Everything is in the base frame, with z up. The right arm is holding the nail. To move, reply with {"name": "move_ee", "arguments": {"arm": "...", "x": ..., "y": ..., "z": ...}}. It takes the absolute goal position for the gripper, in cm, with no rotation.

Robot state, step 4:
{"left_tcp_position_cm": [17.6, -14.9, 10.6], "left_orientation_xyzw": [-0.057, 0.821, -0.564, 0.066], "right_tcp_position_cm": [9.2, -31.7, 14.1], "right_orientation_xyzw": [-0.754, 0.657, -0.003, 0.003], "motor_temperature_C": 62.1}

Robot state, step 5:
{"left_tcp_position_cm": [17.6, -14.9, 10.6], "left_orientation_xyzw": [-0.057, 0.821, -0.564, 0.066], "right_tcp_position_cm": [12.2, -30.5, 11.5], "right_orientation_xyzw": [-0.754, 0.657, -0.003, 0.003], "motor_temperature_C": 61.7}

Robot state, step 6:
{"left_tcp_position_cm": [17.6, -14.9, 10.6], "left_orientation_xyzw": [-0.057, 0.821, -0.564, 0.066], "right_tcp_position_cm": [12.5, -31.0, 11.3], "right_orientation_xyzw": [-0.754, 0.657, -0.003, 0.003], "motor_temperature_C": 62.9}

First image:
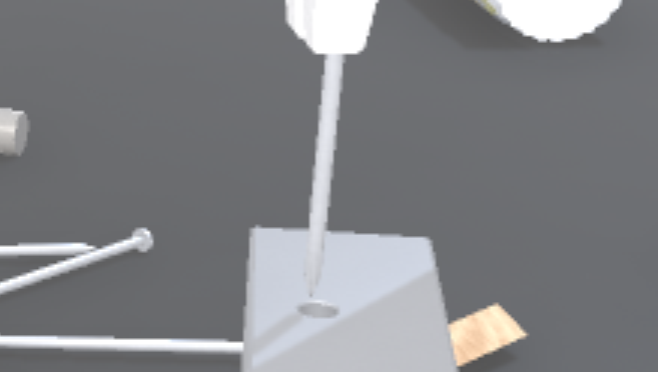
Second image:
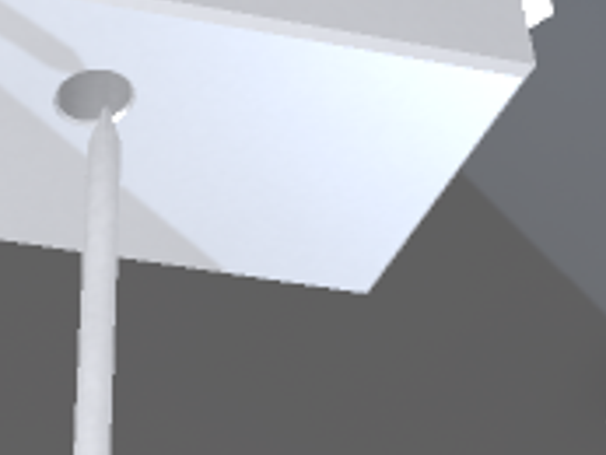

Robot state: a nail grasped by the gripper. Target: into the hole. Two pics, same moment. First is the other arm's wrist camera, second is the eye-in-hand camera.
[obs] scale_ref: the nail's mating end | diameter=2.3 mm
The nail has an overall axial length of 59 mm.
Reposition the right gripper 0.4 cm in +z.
{"name": "move_ee", "arguments": {"arm": "right", "x": 12.5, "y": -31.0, "z": 11.7}}
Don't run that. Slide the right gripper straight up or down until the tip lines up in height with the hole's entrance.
{"name": "move_ee", "arguments": {"arm": "right", "x": 12.5, "y": -31.0, "z": 11.1}}
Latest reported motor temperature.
62.9 C
